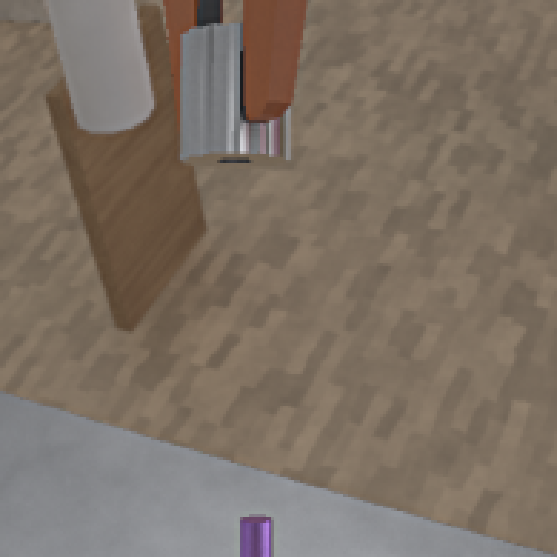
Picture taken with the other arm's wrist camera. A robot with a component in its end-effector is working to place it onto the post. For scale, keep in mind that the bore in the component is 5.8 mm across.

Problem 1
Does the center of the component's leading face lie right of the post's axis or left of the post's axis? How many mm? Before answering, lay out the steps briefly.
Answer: Leading end at (234, 160), post at (256, 519)
Gap along the axis ≈ 58.9 mm
Pushed straight on, it lands at (235, 517)
Its miss has a component of 21.6 px left
Scale that way ≈ 6.03 px/mm
Offset = 21.6 / 6.03 = 3.6 mm
Answer: left, 3.6 mm
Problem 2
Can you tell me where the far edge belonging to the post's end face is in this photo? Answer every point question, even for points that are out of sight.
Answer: (256, 515)
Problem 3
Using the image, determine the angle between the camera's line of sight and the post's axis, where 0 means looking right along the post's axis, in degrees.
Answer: 78°
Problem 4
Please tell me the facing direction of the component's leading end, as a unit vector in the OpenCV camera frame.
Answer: [0.00, 1.00, 0.08]
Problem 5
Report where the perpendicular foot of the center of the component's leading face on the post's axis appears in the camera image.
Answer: (256, 159)
